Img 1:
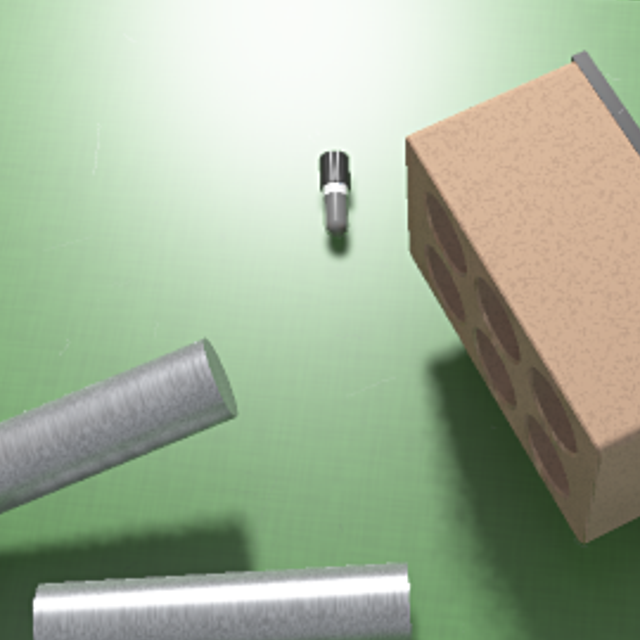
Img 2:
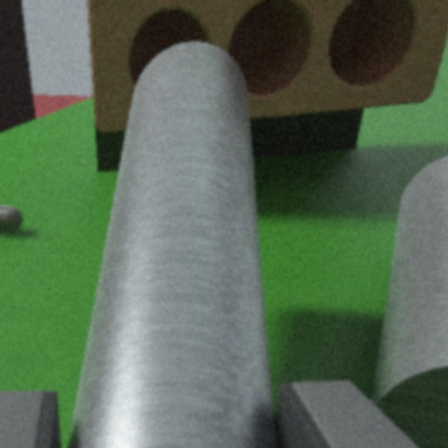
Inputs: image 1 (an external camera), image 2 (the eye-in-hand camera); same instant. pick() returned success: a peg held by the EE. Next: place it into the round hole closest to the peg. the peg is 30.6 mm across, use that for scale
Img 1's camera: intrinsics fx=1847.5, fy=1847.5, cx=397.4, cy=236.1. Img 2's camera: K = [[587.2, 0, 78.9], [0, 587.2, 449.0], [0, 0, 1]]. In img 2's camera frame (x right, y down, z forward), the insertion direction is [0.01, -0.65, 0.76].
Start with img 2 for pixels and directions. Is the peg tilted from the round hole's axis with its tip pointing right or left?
Right

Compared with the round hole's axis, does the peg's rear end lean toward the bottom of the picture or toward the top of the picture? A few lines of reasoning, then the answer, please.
Tip at [188, 107]
50 mm back along its center line: [183, 208]
If it were straight, that would be at [220, 158]
The difference has a component of 53.4 px toward the bottom of the picture
At about 5.01 px/mm, that's 53.4 / 5.01 = 10.7 mm
Its rear end leans asin(10.7 / 50) = 12° that way, so its tip points toward the top of the picture
Answer: Down
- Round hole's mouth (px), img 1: [444, 285]
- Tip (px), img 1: [220, 377]
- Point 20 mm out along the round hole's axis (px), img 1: [395, 307]
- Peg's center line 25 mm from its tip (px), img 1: [156, 404]
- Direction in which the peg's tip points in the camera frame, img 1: [0.92, -0.38, -0.04]
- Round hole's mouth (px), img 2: [169, 59]
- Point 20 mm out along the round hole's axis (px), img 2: [175, 67]
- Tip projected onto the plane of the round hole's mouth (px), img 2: [158, 59]
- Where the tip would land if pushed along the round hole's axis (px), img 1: [439, 276]

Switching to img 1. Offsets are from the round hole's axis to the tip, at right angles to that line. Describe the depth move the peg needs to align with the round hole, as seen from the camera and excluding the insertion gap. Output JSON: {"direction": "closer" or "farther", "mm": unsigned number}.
{"direction": "closer", "mm": 1.6}

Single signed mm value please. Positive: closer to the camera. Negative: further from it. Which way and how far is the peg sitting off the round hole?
-1.6
